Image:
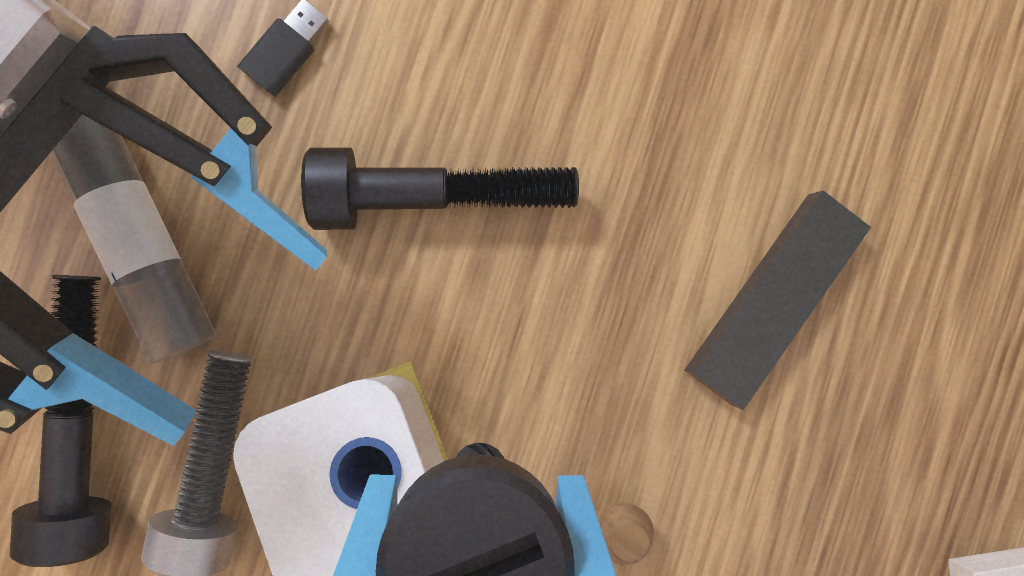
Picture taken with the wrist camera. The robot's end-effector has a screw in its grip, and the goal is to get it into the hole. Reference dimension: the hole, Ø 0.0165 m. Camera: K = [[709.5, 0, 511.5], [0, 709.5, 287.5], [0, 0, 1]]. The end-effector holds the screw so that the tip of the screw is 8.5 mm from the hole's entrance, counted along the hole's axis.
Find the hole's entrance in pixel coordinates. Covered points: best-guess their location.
(365, 473)
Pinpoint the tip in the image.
(479, 469)
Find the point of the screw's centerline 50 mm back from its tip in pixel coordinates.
(478, 503)
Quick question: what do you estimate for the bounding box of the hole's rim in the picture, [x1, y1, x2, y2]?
[337, 445, 392, 501]
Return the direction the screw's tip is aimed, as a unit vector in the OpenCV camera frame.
[-0.04, 0.10, 0.99]
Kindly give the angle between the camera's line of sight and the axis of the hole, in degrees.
13 degrees
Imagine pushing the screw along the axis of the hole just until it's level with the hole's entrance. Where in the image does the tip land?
(479, 464)
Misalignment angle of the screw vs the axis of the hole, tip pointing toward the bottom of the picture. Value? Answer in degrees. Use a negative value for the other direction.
0
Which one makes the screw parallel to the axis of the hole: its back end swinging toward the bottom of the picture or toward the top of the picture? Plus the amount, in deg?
0 degrees
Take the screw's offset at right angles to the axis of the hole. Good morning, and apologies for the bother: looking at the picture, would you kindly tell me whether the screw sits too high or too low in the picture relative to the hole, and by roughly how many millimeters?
Too high, by 2.4 mm
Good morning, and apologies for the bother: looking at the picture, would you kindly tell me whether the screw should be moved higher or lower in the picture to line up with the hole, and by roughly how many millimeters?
Lower, by 2.4 mm
